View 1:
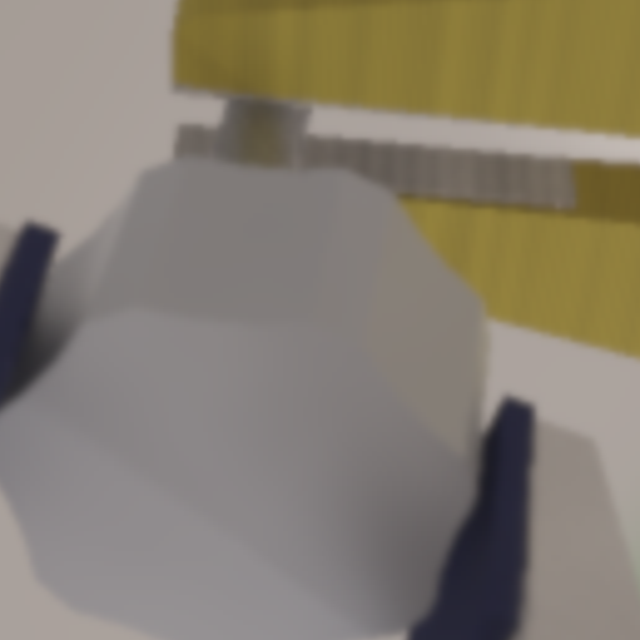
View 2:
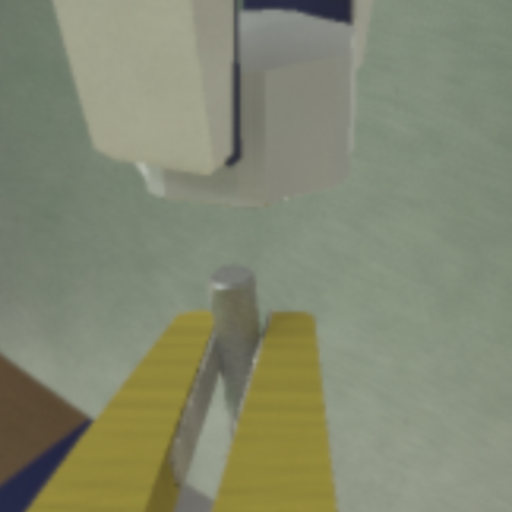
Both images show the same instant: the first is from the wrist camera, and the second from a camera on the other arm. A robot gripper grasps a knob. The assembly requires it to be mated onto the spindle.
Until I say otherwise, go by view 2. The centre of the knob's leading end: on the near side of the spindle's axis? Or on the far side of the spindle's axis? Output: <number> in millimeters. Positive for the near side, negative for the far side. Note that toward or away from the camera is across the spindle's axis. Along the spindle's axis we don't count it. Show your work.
View 2: leading end at (245, 161), spindle at (231, 274)
View 1: leading end at (272, 337), spindle at (242, 215)
Let g be the gap along the axis, d the offset away from view 2's camera, and s the offset to the right in view 2
s ≈ 3.4 mm
In view 2 it looks 13.7 mm out along the axis: 0.88 g + 0.48 d - 0.01 s = 13.7
In view 1 it looks 3.7 mm across the axis (right is positive): -0.91 d - 0.42 s = 3.7
Solving: g = 18.7 mm, d = -5.6 mm
Answer: +5.6
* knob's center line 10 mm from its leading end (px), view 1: (247, 436)
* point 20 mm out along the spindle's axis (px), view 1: (197, 395)
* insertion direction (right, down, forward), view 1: [0.00, -0.68, 0.73]
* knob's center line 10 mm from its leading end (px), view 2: (243, 85)
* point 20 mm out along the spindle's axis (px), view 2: (216, 139)
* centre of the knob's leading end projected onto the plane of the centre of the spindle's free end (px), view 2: (257, 291)
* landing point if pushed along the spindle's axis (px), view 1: (307, 170)
